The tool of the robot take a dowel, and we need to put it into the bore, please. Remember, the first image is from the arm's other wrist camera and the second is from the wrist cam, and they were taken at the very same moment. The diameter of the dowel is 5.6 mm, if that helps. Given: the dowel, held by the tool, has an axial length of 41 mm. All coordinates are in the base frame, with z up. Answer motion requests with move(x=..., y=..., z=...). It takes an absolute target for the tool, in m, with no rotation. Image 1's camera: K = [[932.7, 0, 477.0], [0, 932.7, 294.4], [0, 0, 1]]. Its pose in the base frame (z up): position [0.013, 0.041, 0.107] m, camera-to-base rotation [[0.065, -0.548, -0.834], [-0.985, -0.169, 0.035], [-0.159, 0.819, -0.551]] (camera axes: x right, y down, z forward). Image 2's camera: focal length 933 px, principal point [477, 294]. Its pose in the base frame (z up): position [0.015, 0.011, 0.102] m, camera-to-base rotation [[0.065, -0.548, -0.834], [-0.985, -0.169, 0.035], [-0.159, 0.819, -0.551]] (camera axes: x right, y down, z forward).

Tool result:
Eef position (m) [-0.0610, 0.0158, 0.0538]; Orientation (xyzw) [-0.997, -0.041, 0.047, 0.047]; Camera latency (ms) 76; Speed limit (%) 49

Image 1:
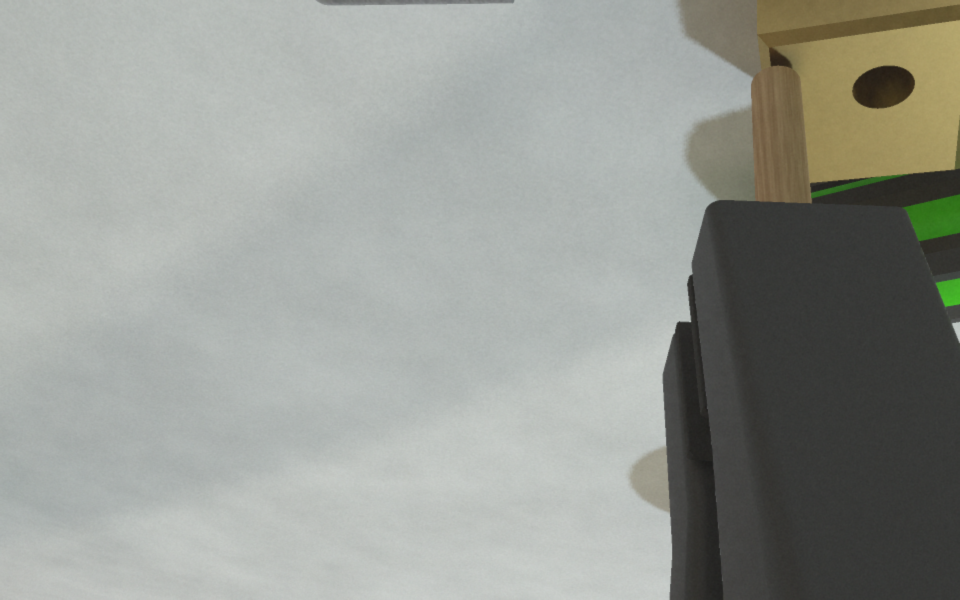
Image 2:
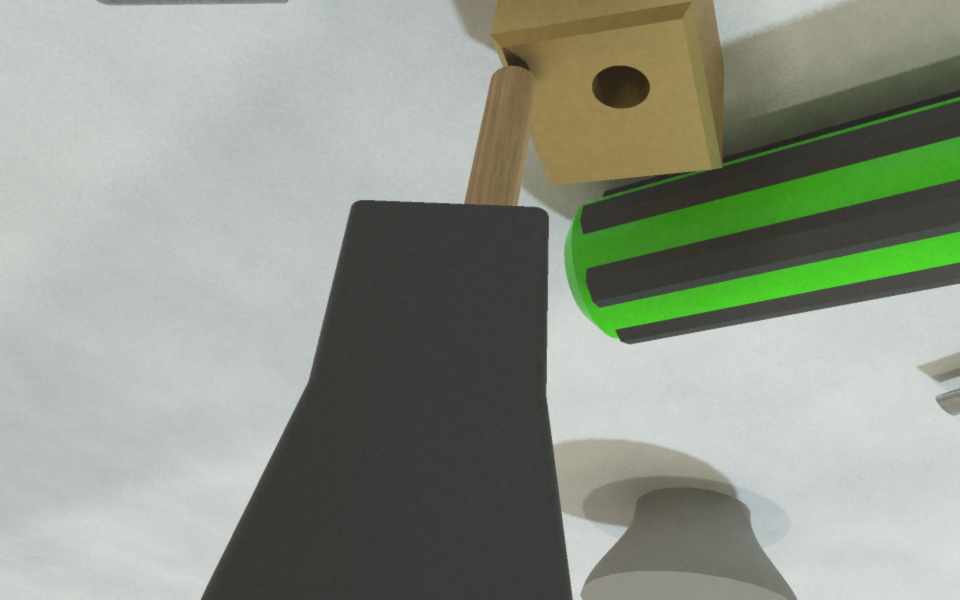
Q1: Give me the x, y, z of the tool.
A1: [-0.0610, 0.0158, 0.0538]

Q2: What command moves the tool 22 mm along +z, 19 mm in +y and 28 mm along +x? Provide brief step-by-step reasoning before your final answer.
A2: Now at [-0.0610, 0.0158, 0.0538]
Move by [0.0280, 0.0190, 0.0220]
x: -0.0610 + 0.0280 = -0.0330
y: 0.0158 + 0.0190 = 0.0348
z: 0.0538 + 0.0220 = 0.0758
Final answer: move(x=-0.0330, y=0.0348, z=0.0758)

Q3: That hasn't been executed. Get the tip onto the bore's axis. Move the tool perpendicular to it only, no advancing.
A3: move(x=-0.0601, y=0.0034, z=0.0538)
